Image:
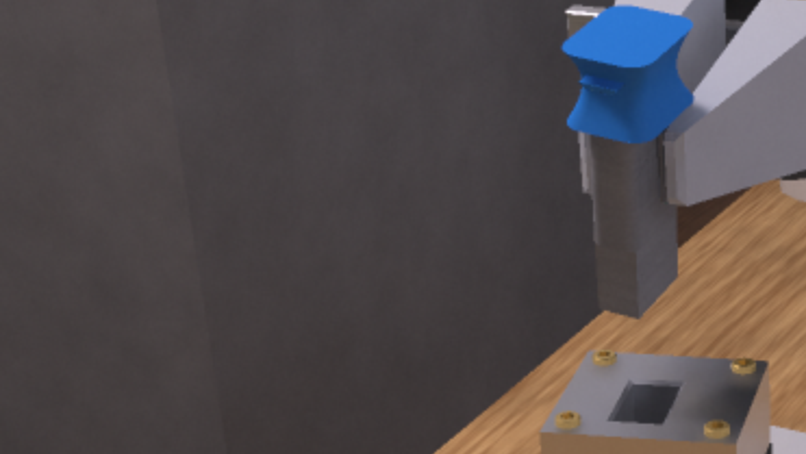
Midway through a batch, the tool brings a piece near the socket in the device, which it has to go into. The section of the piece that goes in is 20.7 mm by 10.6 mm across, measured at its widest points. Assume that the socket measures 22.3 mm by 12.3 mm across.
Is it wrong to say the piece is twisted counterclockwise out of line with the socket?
Yes
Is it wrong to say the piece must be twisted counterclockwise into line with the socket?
No
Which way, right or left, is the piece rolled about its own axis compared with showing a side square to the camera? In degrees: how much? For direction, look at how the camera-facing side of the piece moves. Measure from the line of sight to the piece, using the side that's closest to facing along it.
left, 29°
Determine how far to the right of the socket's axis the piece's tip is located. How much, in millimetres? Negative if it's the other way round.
-0.7
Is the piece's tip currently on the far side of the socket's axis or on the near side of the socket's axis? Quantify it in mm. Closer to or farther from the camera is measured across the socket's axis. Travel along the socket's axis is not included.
far side, 5.3 mm
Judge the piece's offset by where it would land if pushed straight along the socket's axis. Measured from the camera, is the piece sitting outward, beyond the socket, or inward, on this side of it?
Outward
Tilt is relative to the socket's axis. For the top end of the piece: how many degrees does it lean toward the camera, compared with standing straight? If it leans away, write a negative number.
+10°
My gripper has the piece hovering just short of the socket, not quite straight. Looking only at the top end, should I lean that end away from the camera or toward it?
Away from the camera.
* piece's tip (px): (638, 294)
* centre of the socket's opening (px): (646, 401)
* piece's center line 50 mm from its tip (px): (631, 106)
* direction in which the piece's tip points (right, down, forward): [-0.03, 0.80, 0.60]
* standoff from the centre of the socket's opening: 26.0 mm
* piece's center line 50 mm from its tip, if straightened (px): (629, 91)
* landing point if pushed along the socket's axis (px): (643, 391)
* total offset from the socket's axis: 5.4 mm
